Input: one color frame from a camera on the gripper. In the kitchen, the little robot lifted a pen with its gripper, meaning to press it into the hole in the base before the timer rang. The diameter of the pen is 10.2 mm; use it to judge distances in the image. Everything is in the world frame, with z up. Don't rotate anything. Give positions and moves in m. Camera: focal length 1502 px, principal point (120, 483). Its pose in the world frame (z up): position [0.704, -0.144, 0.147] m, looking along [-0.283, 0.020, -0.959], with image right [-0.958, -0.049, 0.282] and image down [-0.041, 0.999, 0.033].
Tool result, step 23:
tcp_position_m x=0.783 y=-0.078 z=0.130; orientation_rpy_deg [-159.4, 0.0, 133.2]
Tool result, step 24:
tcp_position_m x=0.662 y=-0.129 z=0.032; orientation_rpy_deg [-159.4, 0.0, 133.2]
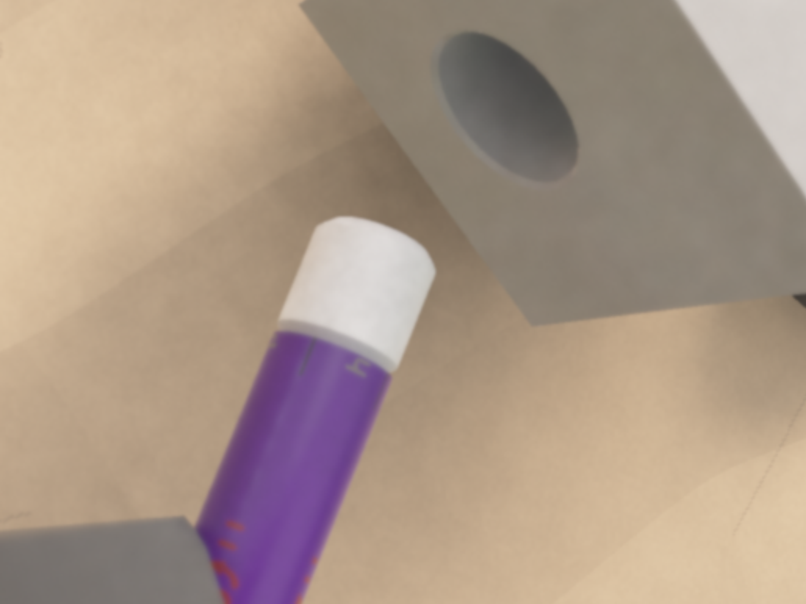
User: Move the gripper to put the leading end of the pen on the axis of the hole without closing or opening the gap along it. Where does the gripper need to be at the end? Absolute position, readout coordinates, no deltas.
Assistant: x=0.663 y=-0.130 z=0.032
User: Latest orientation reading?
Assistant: [-159.4, 0.0, 133.2]
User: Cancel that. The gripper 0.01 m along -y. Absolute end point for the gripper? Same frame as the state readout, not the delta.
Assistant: x=0.662 y=-0.139 z=0.032
